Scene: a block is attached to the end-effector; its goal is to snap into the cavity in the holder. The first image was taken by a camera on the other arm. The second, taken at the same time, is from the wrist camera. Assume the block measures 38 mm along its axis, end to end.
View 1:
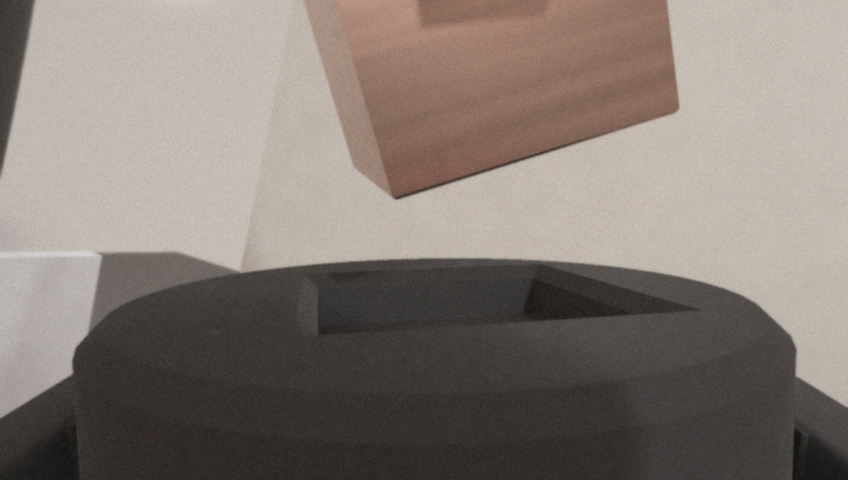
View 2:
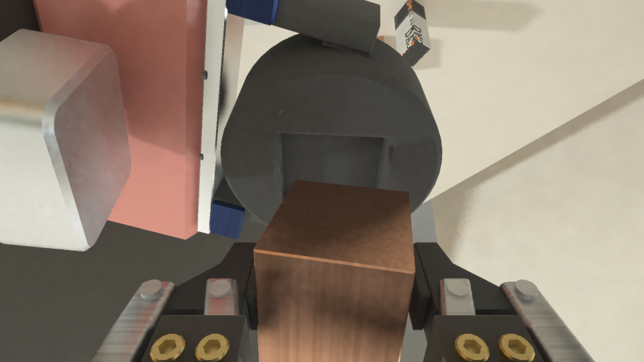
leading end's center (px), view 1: [487, 146]
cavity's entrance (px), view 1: [458, 287]
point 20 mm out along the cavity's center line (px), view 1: [456, 124]
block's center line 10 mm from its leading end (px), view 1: [470, 70]
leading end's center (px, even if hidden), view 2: [347, 233]
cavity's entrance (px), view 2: [330, 181]
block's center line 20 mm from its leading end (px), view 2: [338, 273]
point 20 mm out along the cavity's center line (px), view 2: [329, 224]
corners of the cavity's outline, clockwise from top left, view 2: [277, 136], [388, 141], [374, 218], [281, 214]
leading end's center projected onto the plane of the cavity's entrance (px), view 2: [346, 194]
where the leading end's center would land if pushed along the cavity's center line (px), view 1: [488, 279]
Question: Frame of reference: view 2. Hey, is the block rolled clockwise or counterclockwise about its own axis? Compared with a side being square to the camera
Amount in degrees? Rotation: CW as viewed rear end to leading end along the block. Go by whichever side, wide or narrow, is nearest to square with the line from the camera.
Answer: 7° counterclockwise
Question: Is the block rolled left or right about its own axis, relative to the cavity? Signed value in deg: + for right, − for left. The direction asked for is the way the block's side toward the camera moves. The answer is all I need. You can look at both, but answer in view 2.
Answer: -1
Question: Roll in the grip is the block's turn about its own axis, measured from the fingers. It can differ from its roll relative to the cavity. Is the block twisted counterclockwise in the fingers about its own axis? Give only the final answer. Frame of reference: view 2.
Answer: no
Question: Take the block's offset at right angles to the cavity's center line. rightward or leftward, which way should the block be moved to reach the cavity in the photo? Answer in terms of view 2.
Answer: leftward
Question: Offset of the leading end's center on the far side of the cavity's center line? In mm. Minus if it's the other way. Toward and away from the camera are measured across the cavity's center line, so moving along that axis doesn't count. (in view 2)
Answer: 6.2
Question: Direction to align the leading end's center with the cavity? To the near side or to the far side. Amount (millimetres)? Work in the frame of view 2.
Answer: 6.2 mm to the near side
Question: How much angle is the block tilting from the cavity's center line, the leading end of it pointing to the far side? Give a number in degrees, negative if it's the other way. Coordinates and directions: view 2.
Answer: 17
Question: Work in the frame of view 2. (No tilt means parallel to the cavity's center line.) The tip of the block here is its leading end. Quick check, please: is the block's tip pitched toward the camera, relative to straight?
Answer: No
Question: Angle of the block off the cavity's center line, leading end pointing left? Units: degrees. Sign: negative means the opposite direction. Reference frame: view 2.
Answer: -8
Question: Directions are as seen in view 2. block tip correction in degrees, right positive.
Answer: -8
